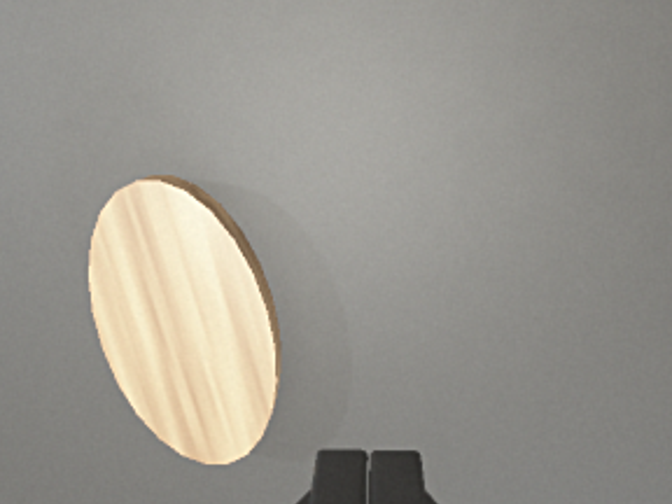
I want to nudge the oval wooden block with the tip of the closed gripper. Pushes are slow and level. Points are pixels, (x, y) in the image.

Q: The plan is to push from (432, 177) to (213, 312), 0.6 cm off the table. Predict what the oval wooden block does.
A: It slides along with almost no turn.

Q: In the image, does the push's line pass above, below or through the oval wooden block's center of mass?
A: Through it

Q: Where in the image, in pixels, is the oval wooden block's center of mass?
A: (189, 322)
